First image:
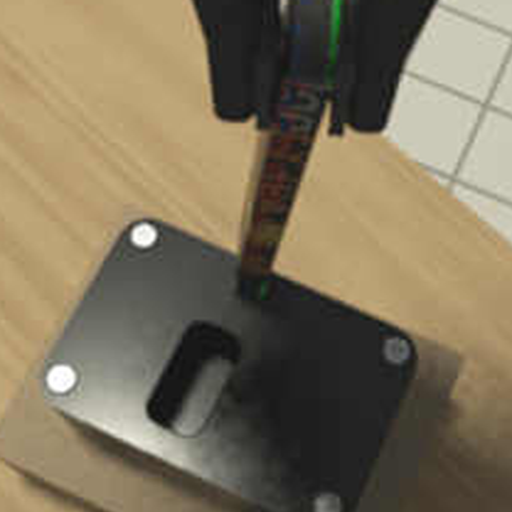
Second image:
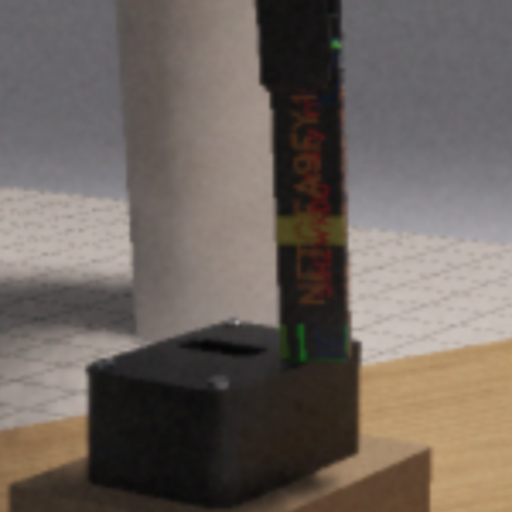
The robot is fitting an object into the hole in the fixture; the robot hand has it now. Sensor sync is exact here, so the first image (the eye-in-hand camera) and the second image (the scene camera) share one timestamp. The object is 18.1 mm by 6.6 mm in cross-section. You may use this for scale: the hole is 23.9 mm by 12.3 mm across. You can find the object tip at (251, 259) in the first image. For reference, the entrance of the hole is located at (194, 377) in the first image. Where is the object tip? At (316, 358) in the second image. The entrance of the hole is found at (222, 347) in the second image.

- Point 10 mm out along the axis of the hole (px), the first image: (192, 363)
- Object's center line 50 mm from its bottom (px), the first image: (280, 148)
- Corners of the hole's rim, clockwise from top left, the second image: (173, 345), (199, 337), (272, 348), (246, 357)
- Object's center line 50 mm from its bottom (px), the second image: (309, 172)
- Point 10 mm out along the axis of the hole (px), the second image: (222, 311)
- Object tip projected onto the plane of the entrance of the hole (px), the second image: (316, 361)
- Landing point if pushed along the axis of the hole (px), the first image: (251, 260)
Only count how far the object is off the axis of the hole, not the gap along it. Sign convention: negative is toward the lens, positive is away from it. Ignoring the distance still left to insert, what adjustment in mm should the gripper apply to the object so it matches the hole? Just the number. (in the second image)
15.1
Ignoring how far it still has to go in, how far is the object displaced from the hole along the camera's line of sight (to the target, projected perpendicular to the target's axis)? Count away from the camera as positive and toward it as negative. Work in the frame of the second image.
-15.1 mm
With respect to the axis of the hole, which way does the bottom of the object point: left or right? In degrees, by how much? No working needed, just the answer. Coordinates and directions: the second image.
Right, 3°
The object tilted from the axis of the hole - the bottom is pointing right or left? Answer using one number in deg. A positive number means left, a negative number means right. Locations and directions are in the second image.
-3
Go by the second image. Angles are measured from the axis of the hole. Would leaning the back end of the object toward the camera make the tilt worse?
Yes
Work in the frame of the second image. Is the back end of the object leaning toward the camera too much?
Yes
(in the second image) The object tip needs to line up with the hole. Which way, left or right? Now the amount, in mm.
Left, 24.9 mm
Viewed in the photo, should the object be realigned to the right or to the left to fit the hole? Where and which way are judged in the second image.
Left
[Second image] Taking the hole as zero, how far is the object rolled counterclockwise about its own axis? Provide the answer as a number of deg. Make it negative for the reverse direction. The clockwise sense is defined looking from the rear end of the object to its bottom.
21
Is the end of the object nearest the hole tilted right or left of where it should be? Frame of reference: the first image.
left
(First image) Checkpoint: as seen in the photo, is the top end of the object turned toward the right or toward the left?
right
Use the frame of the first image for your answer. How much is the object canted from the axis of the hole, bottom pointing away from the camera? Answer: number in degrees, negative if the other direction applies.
2
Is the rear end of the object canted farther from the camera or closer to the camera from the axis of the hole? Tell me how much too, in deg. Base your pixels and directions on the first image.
Closer, 2°
